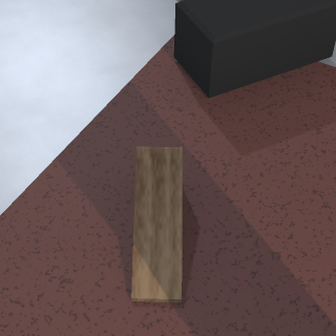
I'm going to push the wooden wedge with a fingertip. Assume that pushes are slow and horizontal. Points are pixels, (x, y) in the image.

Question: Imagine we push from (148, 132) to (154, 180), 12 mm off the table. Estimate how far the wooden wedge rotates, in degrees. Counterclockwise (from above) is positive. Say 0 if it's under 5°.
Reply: 0

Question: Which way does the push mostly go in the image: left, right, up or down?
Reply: down
